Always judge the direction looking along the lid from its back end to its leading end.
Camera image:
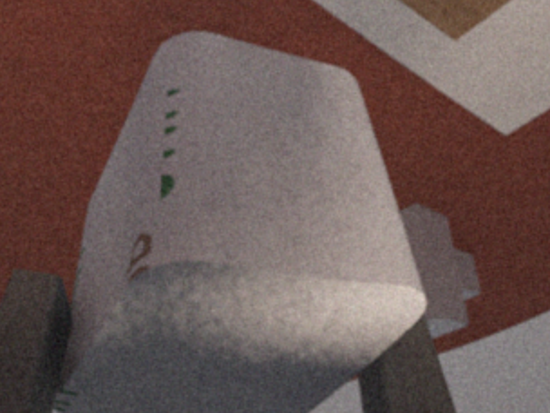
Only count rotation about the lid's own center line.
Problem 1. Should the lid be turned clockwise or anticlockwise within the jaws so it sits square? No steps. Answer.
Anticlockwise
